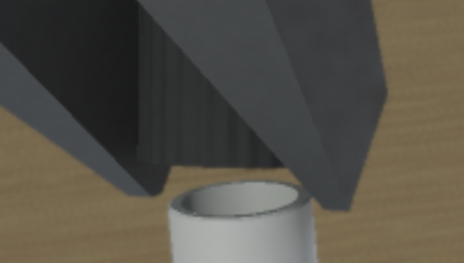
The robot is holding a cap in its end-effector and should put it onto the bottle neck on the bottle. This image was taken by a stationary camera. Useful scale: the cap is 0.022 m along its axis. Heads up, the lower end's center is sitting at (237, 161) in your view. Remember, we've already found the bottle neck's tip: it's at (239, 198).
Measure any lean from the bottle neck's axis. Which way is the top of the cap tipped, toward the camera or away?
away
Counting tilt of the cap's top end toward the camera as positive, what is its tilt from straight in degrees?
-10.9°
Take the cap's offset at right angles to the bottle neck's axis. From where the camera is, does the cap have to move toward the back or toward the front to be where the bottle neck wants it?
front
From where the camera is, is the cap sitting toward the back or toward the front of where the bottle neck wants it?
back
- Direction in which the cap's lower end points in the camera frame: [-0.03, 0.99, 0.15]
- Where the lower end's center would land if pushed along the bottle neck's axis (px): (240, 194)
